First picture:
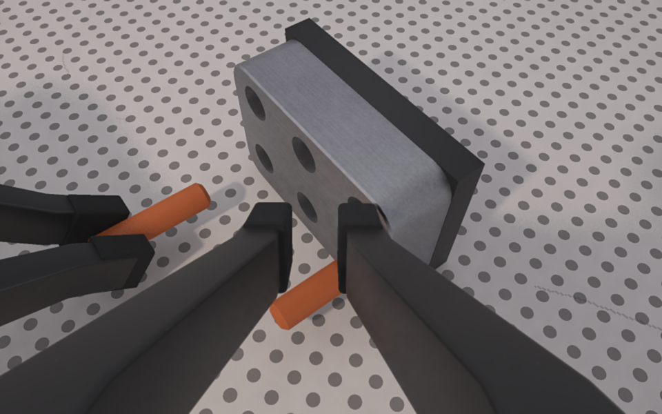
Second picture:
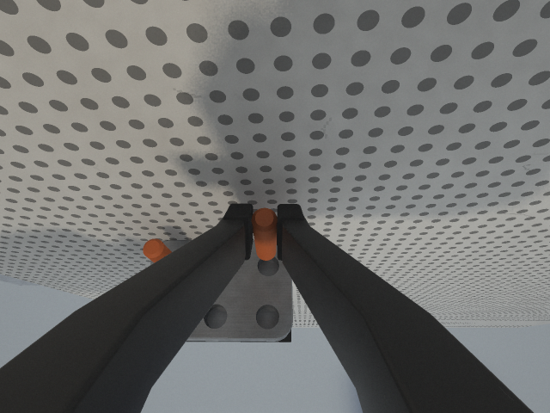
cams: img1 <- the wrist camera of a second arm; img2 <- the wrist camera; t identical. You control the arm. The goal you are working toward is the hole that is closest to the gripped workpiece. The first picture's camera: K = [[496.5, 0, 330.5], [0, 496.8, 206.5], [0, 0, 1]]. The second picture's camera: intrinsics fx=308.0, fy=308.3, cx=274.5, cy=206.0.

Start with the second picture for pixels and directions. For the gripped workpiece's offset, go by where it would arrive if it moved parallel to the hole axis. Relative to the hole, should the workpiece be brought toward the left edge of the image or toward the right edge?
It should be brought toward the right edge.

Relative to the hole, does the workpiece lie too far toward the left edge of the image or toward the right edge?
It lies too far toward the left edge.
